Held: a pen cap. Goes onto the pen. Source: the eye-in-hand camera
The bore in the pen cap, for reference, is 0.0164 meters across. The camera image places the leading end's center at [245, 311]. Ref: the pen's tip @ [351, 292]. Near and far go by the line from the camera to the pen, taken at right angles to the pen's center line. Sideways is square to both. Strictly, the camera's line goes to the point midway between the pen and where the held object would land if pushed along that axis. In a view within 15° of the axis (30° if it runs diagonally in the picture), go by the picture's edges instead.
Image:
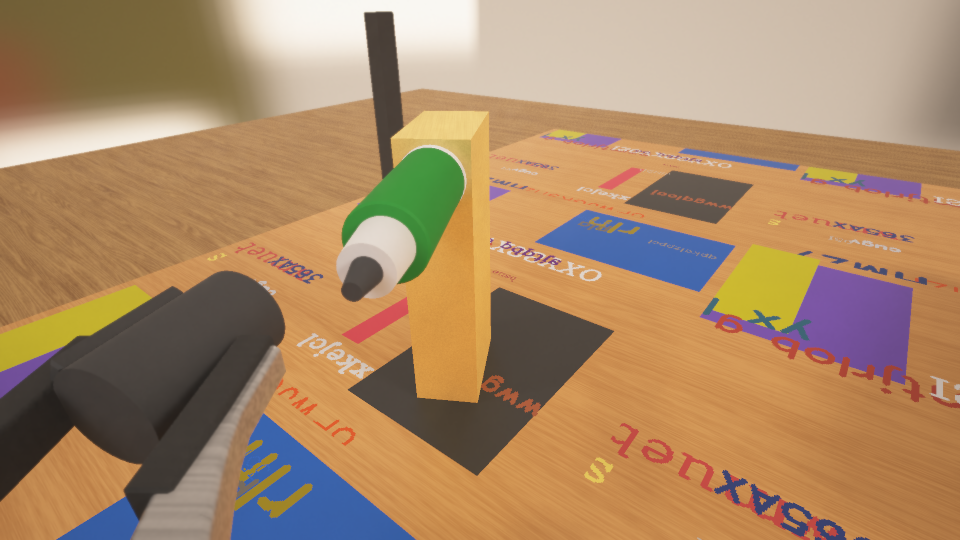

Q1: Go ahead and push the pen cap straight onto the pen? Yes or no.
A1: No. Tilt the pen cap's back end 6° to the right and 6° toward the viewer, pivoting on its leading end. Shift the pen cap 14.1 mm to the right and 19.8 mm toward the viewer. Then slide it straight on.
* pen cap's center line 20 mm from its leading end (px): [169, 370]
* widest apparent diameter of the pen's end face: 23 px
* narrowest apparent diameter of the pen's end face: 18 px
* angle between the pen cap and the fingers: 16°
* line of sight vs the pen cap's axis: 53°
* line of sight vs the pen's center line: 38°
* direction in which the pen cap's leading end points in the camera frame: [0.29, -0.46, 0.84]
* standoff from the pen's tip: 2.6 mm
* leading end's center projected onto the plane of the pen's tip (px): [251, 304]
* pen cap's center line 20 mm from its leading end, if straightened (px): [183, 371]
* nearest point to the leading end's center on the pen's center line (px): [347, 298]
